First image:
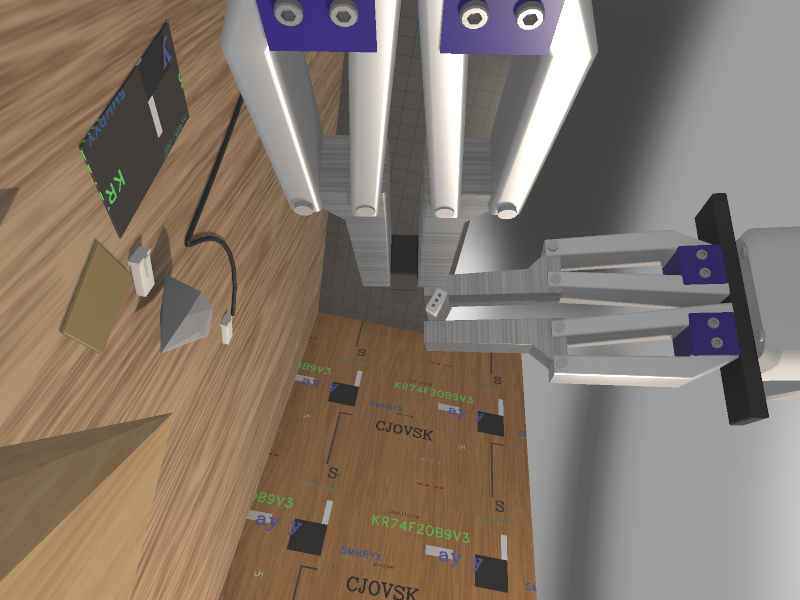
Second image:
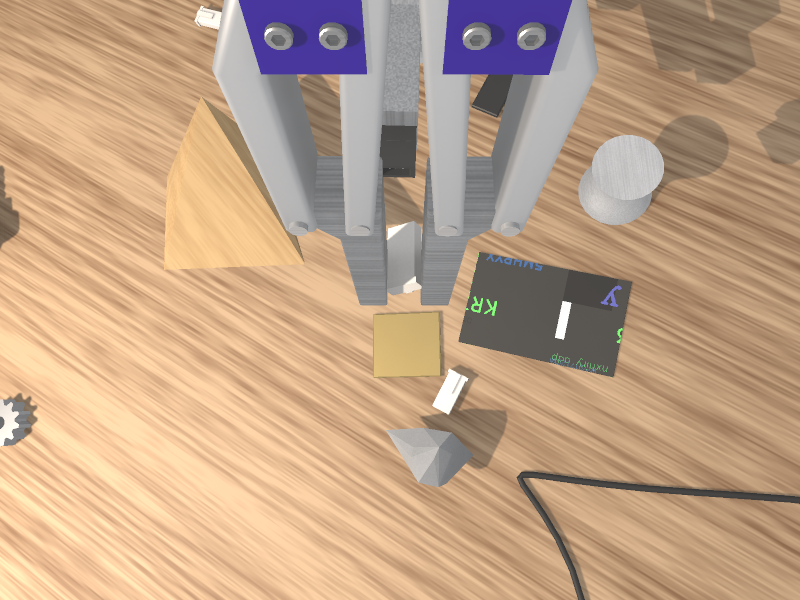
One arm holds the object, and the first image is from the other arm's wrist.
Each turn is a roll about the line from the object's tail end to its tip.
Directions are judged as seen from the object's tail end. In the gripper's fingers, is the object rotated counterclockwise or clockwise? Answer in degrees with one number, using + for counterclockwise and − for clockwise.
30.7
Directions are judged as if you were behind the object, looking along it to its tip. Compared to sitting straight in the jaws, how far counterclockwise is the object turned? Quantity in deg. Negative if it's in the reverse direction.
30.7
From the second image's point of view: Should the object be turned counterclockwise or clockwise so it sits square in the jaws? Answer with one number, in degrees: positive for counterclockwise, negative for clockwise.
-30.7
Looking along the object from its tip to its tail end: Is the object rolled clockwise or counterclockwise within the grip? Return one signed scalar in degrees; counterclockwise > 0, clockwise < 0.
-30.7
